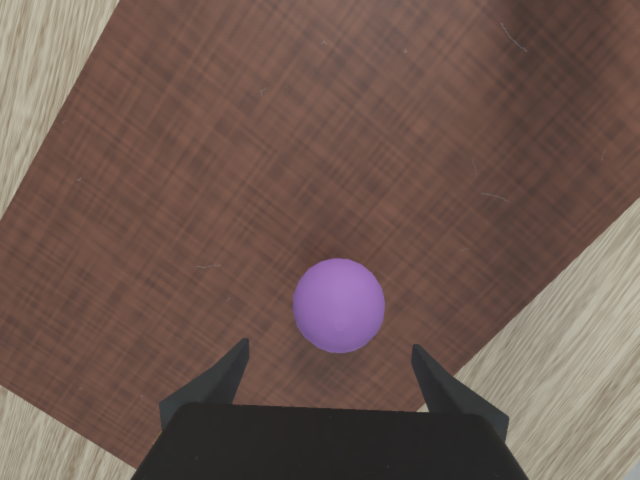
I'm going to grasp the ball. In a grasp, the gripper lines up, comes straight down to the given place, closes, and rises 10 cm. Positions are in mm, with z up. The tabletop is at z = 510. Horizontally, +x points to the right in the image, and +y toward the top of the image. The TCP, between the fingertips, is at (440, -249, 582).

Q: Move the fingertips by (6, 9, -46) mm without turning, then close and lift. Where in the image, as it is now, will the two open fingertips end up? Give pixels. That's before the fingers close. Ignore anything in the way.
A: (274, 300) and (403, 304)

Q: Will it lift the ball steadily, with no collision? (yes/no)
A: yes
